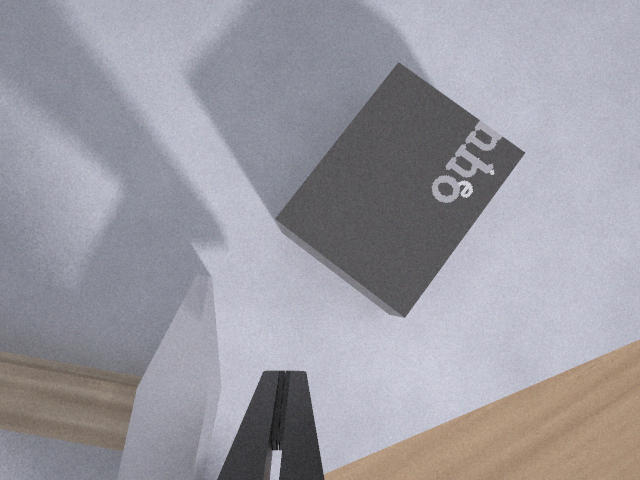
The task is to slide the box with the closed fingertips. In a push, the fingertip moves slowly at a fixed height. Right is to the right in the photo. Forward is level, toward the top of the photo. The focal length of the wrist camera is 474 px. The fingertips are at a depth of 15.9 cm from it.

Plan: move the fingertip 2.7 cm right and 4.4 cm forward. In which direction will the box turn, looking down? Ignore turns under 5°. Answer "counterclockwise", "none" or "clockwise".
none
